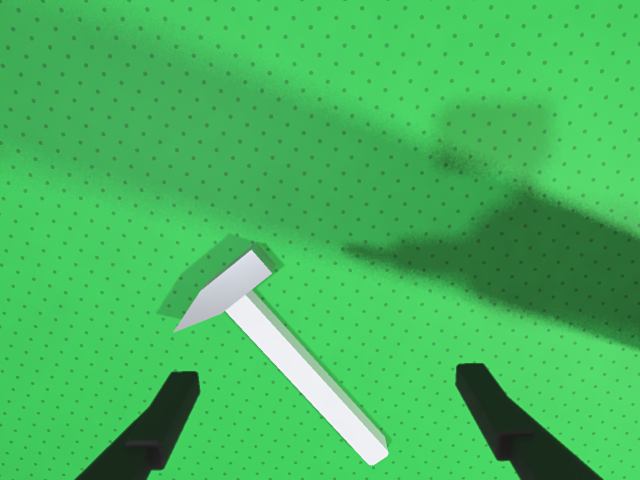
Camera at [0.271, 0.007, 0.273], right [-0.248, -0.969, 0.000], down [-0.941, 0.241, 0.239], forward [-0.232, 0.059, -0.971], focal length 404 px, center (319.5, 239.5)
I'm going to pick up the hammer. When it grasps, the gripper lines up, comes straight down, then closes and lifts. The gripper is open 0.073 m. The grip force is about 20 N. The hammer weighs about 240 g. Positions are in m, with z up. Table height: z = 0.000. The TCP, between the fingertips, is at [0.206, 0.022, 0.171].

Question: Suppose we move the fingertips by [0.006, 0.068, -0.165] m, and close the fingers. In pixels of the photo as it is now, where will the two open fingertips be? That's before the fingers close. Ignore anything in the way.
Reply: [172, 257] and [277, 254]

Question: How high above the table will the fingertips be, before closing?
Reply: 0.005 m

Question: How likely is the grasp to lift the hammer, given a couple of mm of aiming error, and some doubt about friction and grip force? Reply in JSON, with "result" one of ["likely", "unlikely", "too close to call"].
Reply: {"result": "unlikely"}
